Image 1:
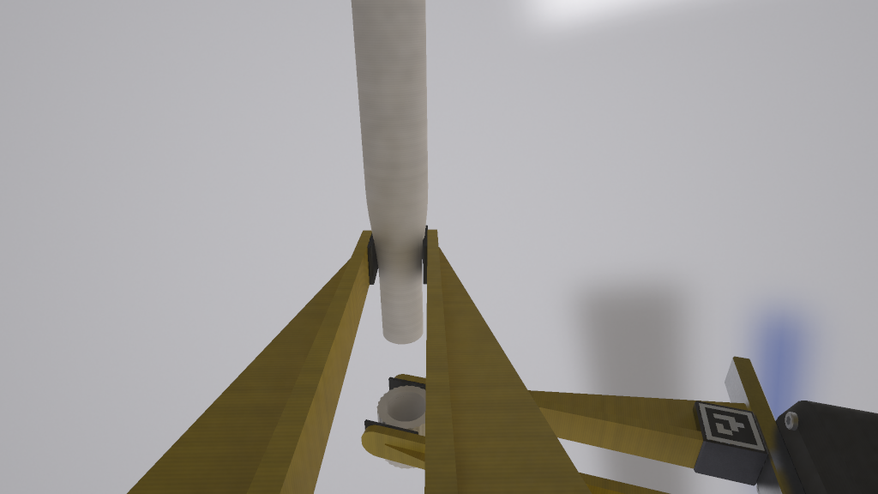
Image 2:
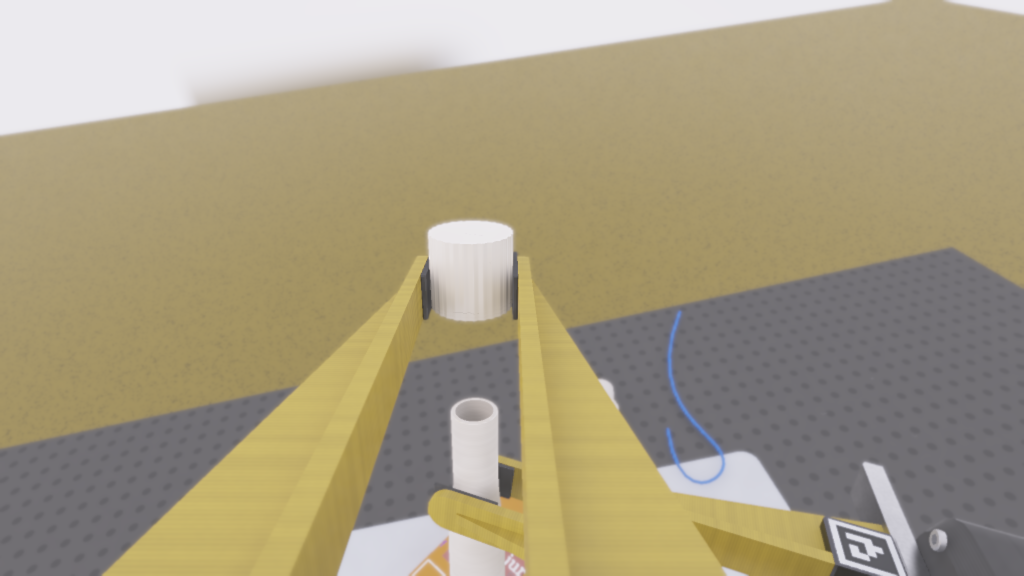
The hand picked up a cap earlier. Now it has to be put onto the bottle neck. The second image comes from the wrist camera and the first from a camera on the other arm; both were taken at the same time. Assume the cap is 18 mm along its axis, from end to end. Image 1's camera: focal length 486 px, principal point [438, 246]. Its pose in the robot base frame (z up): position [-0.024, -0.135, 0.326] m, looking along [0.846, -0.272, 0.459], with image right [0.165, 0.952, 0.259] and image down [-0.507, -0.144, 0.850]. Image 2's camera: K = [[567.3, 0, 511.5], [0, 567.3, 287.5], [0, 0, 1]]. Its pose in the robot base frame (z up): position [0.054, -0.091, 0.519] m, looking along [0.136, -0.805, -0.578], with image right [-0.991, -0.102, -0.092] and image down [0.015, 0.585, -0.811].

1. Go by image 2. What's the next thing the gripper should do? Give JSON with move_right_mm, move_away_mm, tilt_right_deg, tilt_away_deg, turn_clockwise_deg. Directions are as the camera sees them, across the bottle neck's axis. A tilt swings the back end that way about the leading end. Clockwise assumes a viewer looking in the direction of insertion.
{"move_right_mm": 0.0, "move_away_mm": 0.0, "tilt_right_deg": 0, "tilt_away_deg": 0, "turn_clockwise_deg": 0}
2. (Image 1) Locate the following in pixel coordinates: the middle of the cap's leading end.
[406, 406]
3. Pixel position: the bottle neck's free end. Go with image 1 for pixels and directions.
[403, 332]
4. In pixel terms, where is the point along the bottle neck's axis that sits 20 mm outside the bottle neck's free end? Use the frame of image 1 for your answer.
[405, 383]
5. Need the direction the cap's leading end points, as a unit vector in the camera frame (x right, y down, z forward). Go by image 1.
[0.00, -0.89, -0.45]
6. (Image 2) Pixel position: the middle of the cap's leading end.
[472, 304]
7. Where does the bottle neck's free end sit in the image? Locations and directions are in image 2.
[474, 410]
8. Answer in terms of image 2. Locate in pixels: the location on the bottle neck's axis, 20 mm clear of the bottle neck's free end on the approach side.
[472, 340]
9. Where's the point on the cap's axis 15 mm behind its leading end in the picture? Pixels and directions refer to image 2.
[471, 243]
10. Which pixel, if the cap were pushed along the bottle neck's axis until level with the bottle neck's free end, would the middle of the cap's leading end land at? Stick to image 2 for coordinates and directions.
[474, 410]
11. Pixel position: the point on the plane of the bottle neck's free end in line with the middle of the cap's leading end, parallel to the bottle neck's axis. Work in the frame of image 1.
[403, 332]
